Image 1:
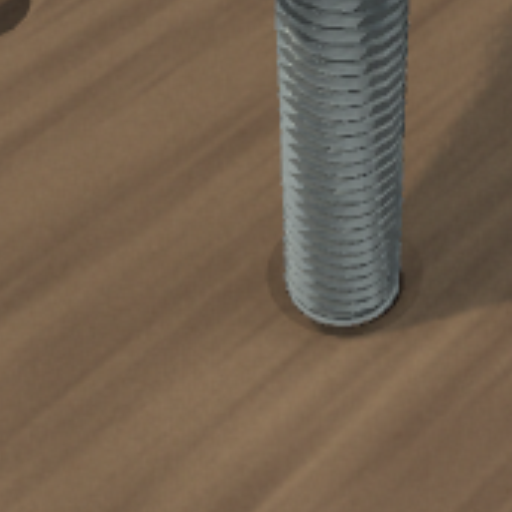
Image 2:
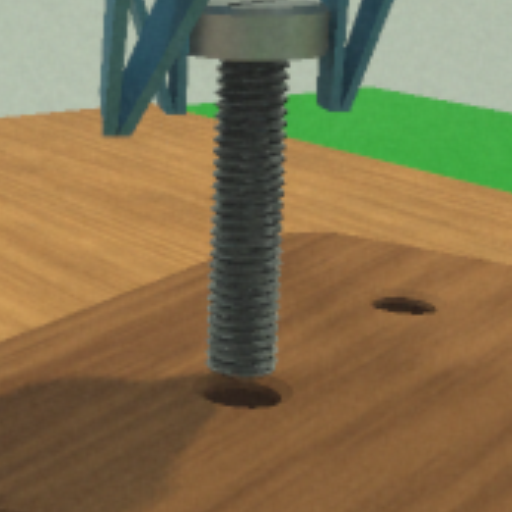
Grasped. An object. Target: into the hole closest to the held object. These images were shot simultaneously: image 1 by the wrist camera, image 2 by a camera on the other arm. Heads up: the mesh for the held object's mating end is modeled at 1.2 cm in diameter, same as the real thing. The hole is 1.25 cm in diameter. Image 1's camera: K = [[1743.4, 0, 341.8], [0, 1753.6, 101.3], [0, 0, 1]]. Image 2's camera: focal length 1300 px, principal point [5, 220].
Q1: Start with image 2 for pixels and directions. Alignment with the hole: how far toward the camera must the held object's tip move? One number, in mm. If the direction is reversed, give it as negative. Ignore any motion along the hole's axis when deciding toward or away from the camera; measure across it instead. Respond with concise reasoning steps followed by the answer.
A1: Image 2: tip at [240, 367], hole at [243, 388]
Image 1: tip at [342, 282], hole at [344, 272]
Let g be the gap along the axis, d the offset away from image 2's camera, and s the offset to the right in image 2
s ≈ -0.5 mm
In image 2 it looks 3.5 mm out along the axis: 0.93 g + 0.37 d = 3.5
In image 1 it looks -1.0 mm out along the axis: 0.61 g - 0.77 d + 0.19 s = -1.0
Solving: g = 2.5 mm, d = 3.2 mm
So: 3.2
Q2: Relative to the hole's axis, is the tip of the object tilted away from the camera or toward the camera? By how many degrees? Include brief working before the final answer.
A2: If it were straight, the object would be seen about 69° from end-on
It's seen about 70° from end-on
Its tail end leans 70 - 69 = 1° away from the camera, so its tip points toward the camera
So: 1° toward
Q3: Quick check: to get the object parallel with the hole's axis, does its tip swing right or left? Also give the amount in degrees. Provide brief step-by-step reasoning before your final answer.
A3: Tip at [240, 367]
50 mm back along its center line: [252, 72]
If it were straight, that would be at [255, 73]
The difference has a component of 2.9 px left
At about 6.41 px/mm, that's 2.9 / 6.41 = 0.5 mm
Its tail end leans asin(0.5 / 50) = 1° that way, so its tip points right
So: 1° left
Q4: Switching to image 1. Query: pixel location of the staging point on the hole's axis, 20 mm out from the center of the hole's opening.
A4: [343, 145]
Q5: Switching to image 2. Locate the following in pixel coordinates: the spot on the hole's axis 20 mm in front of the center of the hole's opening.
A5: [248, 274]
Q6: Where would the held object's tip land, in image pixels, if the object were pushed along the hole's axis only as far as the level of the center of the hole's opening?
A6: [240, 381]
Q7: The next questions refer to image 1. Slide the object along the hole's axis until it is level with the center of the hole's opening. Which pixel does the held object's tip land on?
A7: [342, 297]
